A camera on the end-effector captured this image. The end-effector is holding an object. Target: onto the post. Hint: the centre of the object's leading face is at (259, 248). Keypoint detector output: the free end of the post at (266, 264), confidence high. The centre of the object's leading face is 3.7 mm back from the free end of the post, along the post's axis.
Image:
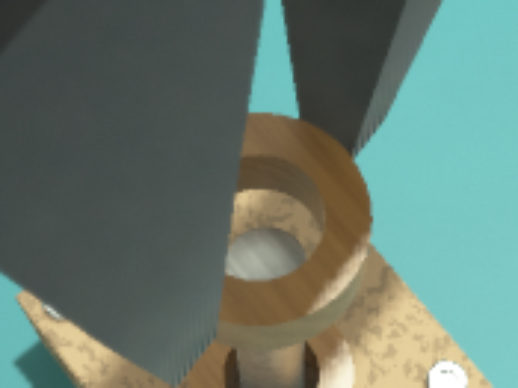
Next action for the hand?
It's lined up and straight, so slide it straight on.
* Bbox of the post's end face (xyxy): [225, 226, 306, 303]
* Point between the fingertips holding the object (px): (260, 240)
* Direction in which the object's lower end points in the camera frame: [0.00, 0.30, 0.95]
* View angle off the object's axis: 20°
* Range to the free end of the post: 16.2 cm
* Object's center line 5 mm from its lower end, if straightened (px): (258, 232)
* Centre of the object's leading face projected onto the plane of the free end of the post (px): (260, 259)
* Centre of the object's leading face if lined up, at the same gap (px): (265, 253)
